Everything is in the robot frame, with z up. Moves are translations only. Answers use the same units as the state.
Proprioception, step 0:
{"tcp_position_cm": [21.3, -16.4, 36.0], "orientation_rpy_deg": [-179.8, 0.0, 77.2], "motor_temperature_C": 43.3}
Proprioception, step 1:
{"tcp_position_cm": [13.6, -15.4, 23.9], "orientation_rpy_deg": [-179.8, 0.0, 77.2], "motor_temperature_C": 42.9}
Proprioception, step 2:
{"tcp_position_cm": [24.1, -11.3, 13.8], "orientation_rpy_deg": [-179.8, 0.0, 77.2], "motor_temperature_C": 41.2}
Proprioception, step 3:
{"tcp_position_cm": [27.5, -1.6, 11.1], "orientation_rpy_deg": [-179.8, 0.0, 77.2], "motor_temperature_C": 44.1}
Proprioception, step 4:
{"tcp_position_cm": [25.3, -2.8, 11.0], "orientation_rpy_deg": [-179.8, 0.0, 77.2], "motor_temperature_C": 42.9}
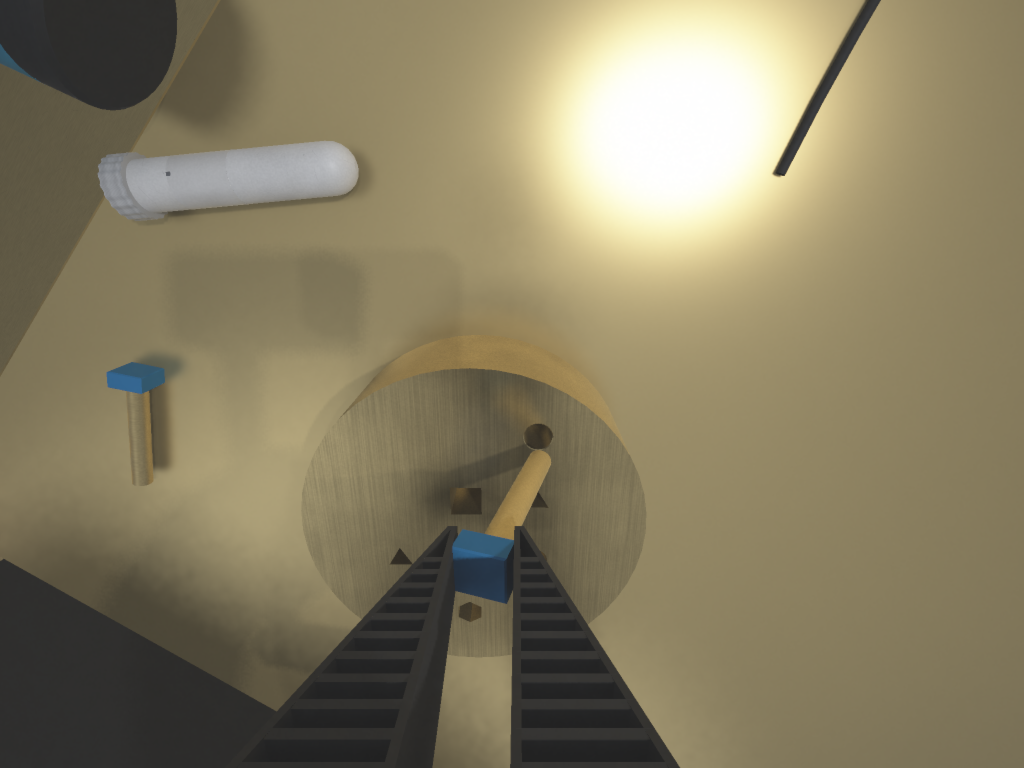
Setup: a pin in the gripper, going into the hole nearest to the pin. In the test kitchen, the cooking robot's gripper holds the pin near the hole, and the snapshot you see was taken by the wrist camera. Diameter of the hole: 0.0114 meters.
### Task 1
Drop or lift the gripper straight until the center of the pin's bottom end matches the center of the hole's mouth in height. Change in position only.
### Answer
[0.0, 0.0, -1.1]

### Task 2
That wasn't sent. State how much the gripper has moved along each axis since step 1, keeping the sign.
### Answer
[11.7, 12.6, -12.9]
